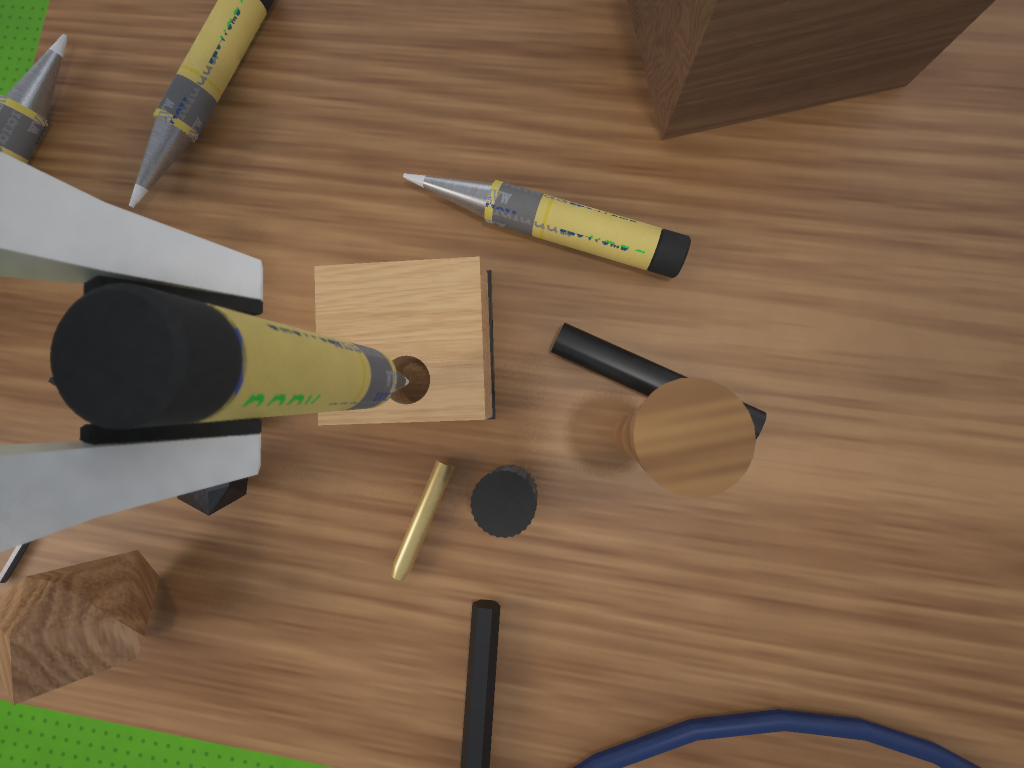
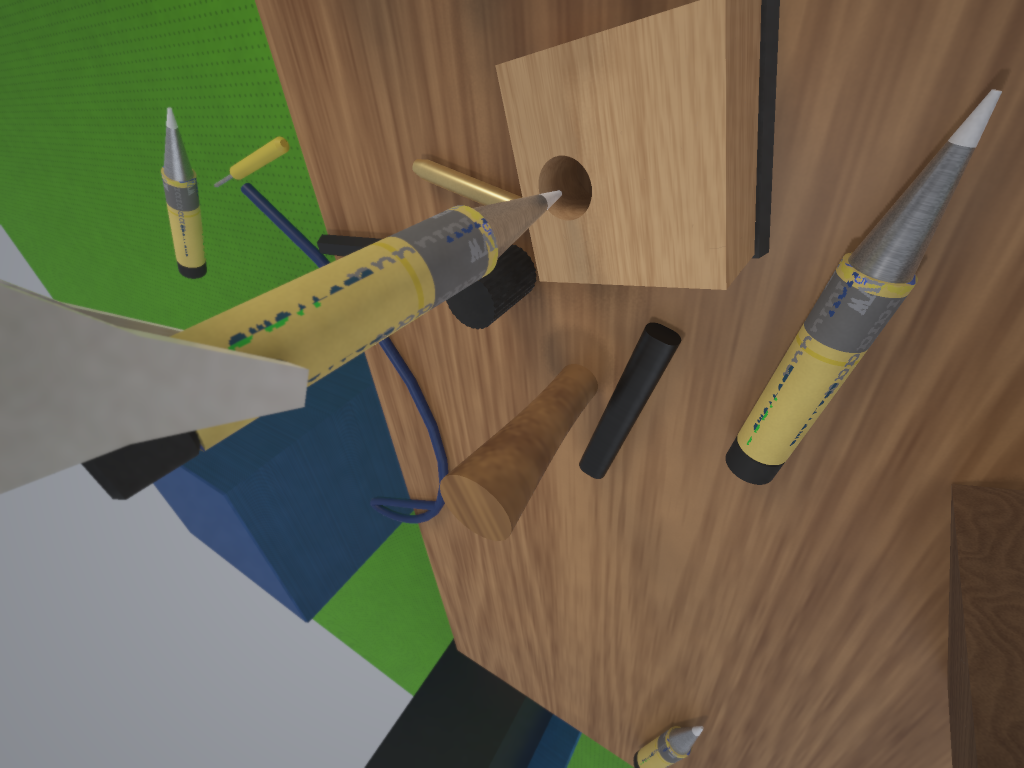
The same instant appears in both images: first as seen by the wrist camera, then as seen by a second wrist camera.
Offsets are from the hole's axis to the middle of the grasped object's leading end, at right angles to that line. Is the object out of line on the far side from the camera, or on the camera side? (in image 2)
On the far side from the camera, 1.0 mm.
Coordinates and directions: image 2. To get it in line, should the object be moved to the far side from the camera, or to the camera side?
To the camera side, 1.0 mm.
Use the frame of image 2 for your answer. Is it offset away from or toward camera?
Away
